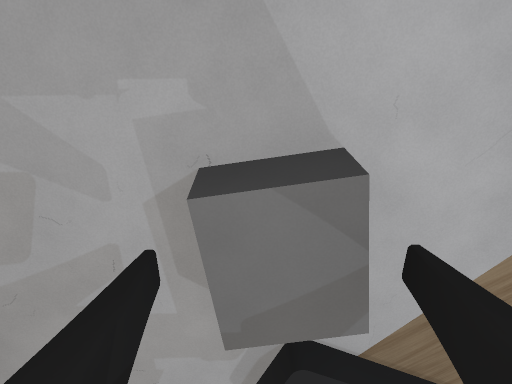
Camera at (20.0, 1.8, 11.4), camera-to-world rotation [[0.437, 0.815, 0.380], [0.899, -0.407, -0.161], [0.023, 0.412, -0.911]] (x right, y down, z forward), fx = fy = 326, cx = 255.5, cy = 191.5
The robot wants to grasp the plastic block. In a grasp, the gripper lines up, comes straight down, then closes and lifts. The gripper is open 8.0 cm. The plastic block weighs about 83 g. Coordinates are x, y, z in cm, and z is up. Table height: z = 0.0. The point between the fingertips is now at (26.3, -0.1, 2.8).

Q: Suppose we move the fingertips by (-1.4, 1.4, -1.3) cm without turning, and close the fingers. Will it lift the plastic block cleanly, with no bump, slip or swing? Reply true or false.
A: true

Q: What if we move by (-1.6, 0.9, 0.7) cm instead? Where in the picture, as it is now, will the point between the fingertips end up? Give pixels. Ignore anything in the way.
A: (292, 226)

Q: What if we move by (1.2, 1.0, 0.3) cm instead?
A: (325, 284)

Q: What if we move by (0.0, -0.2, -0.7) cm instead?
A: (275, 253)

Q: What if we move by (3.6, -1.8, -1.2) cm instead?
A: (274, 326)

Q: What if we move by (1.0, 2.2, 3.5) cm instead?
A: (405, 355)
